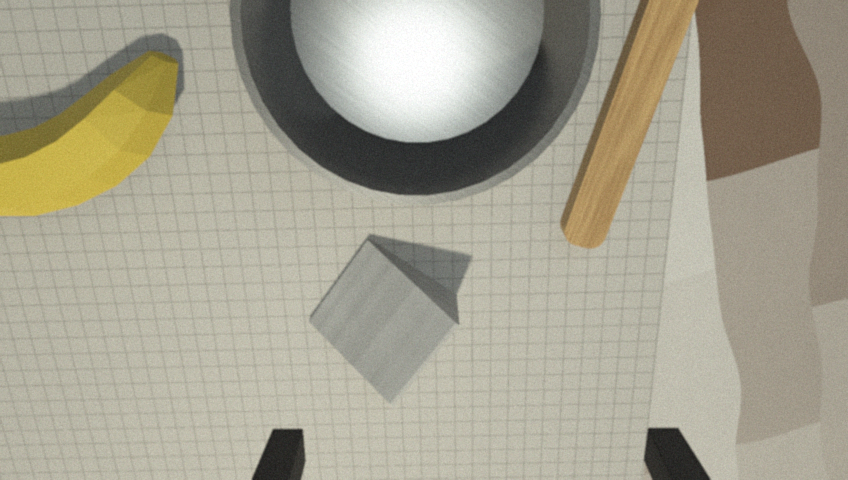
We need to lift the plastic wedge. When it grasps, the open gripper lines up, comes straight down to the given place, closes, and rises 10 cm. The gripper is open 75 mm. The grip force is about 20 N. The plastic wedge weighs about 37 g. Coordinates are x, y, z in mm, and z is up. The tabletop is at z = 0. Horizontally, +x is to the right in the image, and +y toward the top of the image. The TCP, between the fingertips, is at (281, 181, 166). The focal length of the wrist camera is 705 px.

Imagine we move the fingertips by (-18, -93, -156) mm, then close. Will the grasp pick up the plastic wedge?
No.

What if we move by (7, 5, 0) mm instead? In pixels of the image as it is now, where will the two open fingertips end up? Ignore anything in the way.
(335, 427) and (680, 426)

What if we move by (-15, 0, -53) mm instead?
(282, 328) and (540, 327)

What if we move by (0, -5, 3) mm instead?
(303, 471) and (647, 471)
